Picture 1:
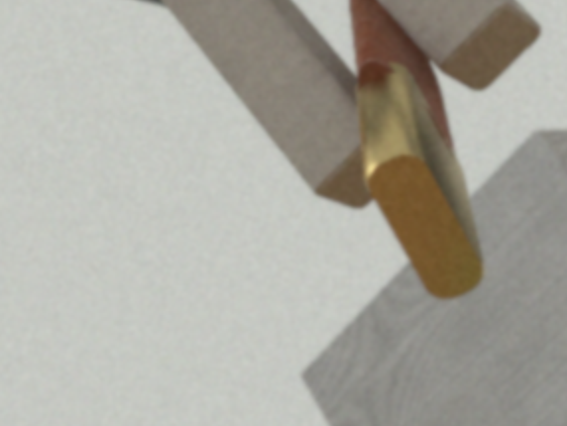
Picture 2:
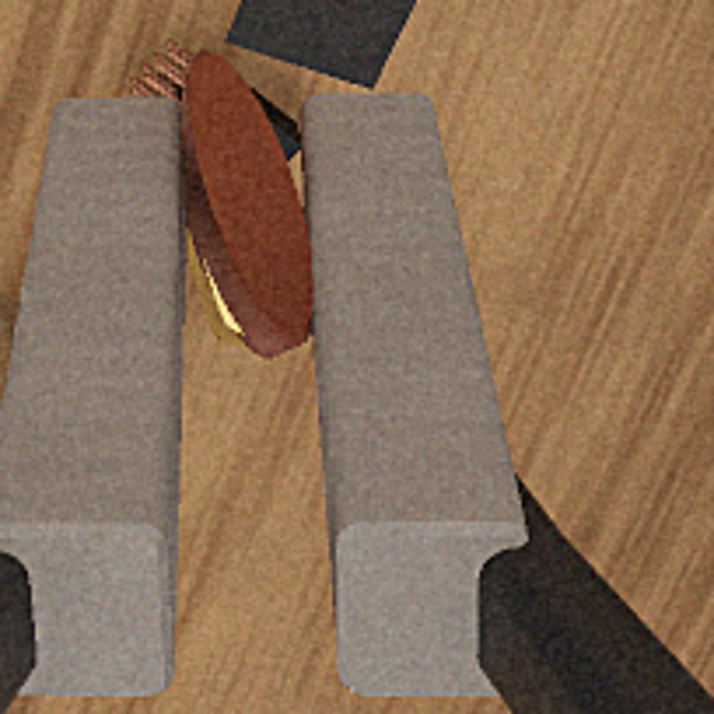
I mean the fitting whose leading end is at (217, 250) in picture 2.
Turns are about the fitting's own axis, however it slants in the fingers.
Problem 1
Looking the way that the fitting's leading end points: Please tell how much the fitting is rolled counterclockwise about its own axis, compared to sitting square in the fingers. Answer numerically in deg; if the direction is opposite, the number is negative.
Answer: 18
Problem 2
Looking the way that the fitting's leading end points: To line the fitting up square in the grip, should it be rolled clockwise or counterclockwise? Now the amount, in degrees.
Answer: 18° clockwise
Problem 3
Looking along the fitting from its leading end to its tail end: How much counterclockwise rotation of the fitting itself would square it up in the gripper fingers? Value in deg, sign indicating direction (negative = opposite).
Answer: 18
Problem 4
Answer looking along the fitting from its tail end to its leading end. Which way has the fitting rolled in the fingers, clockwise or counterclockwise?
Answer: Counterclockwise
